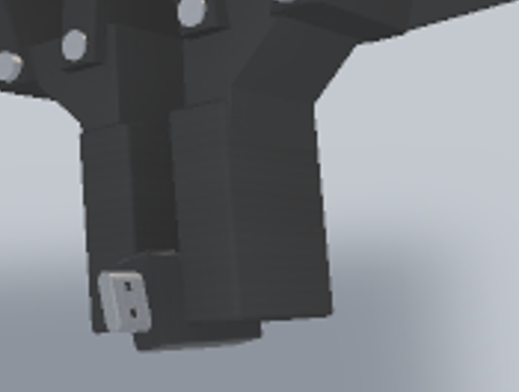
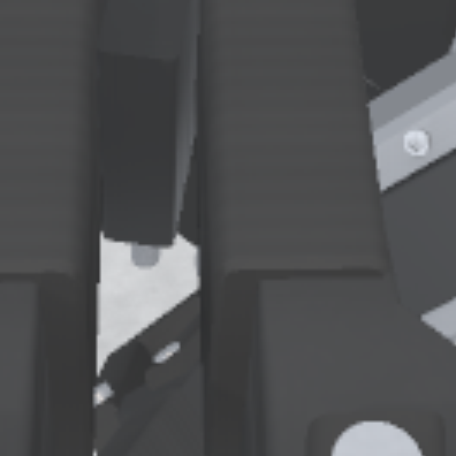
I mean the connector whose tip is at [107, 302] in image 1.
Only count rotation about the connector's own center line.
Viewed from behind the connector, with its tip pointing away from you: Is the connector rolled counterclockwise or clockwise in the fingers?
Clockwise
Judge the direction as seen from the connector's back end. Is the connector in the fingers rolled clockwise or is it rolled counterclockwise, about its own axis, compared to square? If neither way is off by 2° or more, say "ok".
Clockwise
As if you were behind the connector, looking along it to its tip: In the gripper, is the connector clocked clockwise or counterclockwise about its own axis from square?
Clockwise
